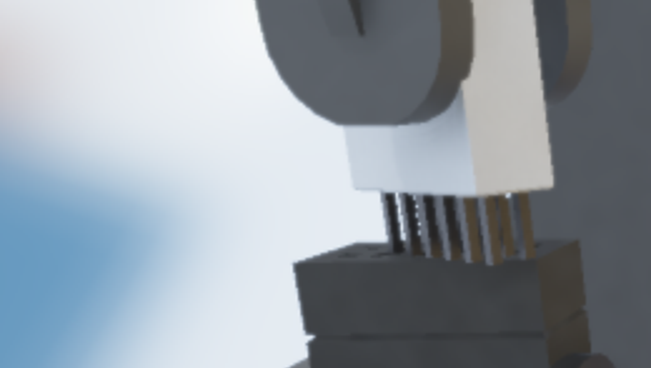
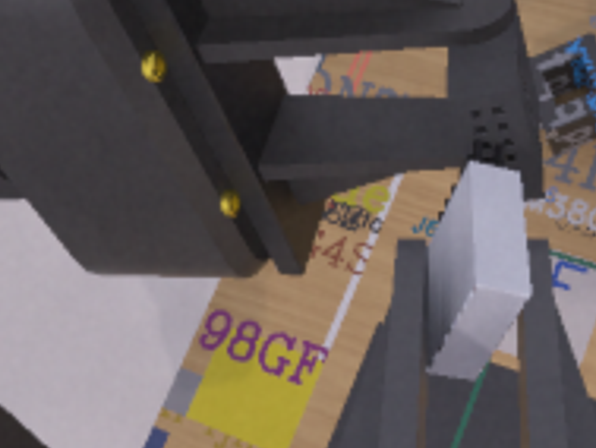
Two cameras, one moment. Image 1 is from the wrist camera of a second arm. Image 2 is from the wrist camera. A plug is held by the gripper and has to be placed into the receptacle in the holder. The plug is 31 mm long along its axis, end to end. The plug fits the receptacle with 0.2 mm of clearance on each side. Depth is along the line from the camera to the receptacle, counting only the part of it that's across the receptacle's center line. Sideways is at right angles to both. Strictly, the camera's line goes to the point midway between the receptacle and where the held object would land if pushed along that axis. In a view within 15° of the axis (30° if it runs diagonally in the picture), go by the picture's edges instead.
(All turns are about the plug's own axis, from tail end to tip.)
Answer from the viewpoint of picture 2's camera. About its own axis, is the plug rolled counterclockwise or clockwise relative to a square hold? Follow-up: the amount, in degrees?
Clockwise, 20°
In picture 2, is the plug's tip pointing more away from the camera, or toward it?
Away
